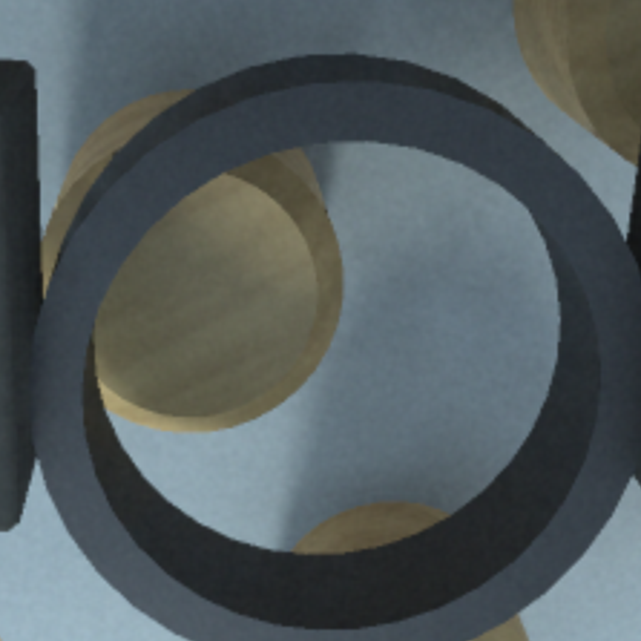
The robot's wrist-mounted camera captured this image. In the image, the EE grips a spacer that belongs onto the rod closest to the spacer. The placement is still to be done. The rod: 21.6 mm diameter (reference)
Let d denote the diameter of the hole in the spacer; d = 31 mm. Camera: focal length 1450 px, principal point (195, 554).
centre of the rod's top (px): (189, 298)
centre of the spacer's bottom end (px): (326, 346)
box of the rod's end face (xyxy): [63, 169, 317, 416]
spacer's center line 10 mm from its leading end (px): (339, 399)
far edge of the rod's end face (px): (206, 416)
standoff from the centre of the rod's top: 5 mm
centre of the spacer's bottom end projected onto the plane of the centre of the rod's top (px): (320, 324)
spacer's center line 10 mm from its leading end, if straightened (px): (339, 399)
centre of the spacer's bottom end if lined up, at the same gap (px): (189, 318)

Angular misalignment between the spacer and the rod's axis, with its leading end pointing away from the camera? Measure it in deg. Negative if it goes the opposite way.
0

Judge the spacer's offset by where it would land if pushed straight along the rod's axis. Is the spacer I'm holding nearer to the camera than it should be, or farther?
It's farther than it should be.
